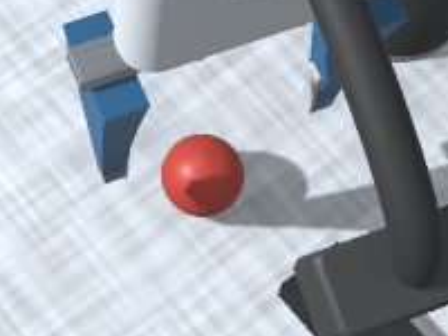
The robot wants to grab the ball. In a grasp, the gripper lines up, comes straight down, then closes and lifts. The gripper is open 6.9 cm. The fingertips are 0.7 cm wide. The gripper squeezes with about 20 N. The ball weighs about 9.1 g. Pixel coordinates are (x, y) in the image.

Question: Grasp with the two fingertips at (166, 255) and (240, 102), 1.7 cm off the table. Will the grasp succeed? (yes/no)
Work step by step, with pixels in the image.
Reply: Way in: clear.
The fingers overlap it by 1.4 cm from their tips.
Width at the pads: 2.9 cm
Once gripped, the pads press on it about 10° from head-on.
Weight: about 9.1 g
Center of mass: (202, 175), 0.1 cm horizontally from the middle of where it's gripped
The pads can hold that.
Answer: yes
